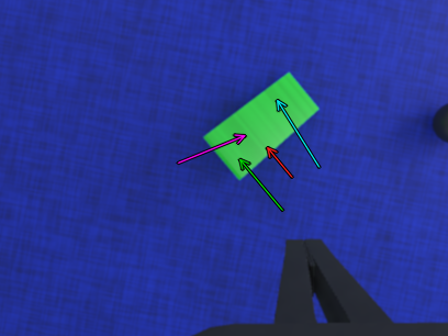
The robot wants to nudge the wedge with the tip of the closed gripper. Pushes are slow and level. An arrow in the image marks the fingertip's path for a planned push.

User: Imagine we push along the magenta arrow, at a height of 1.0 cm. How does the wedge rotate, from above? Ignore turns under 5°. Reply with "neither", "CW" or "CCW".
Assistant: neither
